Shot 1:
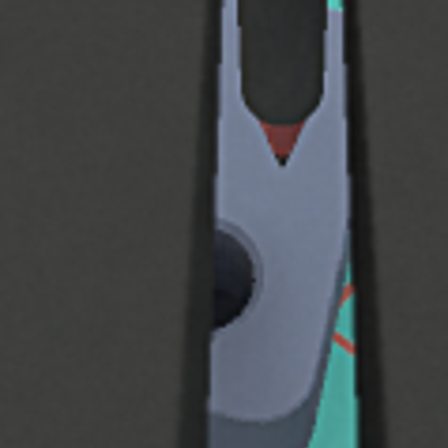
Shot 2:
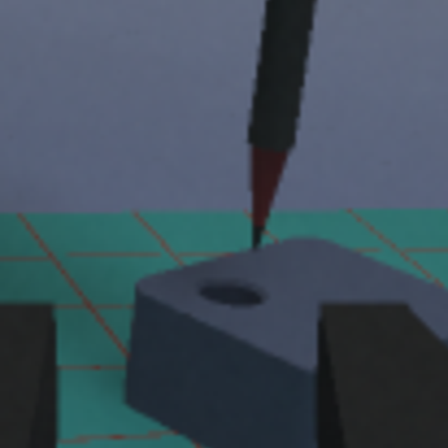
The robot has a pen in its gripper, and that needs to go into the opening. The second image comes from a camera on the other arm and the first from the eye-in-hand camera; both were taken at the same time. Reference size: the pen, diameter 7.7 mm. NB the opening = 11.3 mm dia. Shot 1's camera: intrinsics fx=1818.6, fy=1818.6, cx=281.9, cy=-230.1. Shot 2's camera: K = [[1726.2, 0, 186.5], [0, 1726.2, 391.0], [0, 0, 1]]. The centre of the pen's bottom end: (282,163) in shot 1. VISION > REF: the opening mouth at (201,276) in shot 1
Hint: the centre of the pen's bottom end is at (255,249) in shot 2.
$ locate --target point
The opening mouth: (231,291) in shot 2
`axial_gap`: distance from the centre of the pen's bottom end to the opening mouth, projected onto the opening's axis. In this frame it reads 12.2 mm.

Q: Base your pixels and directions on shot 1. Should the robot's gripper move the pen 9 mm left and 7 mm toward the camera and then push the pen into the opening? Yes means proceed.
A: Yes. It's already straight, so go ahead.
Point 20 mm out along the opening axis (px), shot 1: (193,206)
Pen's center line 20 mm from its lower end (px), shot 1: (282,79)
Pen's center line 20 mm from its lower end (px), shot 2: (272,133)
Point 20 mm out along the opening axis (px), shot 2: (246,182)
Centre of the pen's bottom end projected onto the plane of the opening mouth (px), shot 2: (245,317)
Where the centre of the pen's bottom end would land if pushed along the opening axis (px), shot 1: (282,206)
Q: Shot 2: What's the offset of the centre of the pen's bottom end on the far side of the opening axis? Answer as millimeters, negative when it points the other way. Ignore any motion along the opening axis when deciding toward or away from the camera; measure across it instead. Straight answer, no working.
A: -11
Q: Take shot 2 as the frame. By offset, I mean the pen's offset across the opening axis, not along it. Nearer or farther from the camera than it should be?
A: nearer
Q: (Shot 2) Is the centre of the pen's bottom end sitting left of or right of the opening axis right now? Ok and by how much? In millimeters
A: 3 mm right
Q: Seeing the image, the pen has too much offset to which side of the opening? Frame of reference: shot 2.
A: The right
